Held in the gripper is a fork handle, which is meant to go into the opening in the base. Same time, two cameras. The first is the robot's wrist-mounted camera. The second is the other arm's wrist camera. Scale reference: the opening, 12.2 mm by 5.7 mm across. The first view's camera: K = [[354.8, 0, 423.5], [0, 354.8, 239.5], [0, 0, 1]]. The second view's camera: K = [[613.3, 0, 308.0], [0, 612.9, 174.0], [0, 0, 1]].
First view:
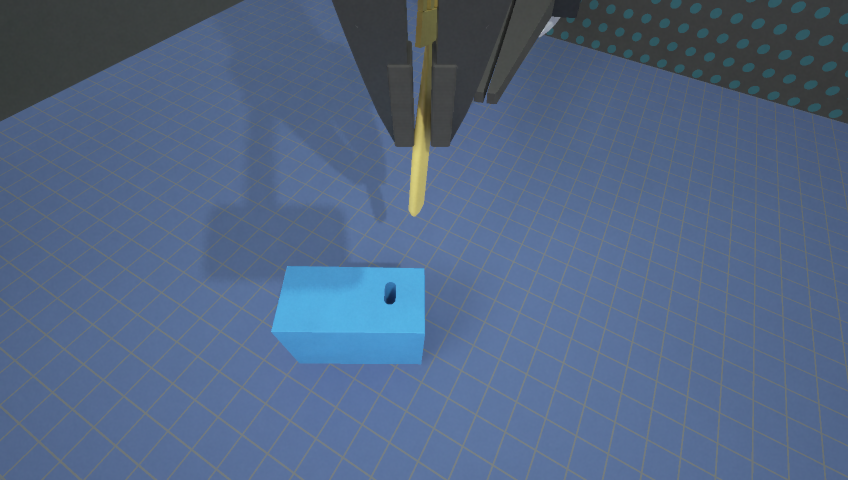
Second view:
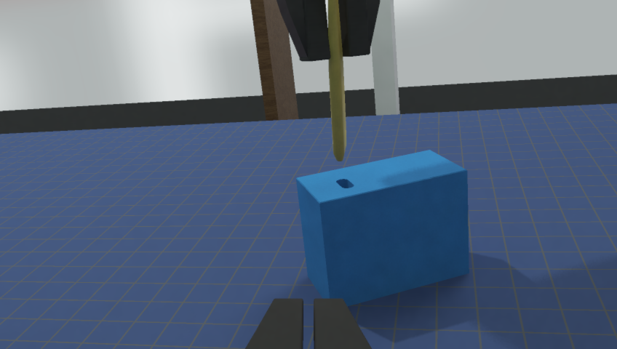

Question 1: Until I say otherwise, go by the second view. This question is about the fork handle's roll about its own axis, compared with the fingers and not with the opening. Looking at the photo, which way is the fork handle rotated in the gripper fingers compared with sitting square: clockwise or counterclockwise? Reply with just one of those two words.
clockwise

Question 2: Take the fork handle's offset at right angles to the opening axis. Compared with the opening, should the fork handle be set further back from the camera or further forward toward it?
Further back

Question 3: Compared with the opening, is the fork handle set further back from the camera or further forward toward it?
Further forward

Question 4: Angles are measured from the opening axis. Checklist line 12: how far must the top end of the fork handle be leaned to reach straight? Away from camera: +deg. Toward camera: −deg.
14.1°

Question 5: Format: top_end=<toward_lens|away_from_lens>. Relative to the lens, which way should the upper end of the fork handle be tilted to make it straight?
top_end=away_from_lens

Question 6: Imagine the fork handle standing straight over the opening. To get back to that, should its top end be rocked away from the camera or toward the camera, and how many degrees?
Away from the camera, 14.1 degrees.

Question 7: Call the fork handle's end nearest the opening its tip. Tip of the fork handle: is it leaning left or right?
Left.

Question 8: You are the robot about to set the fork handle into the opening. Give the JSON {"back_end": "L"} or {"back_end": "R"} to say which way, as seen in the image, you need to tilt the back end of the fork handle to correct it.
{"back_end": "L"}

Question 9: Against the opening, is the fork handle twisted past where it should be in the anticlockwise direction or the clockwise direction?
clockwise
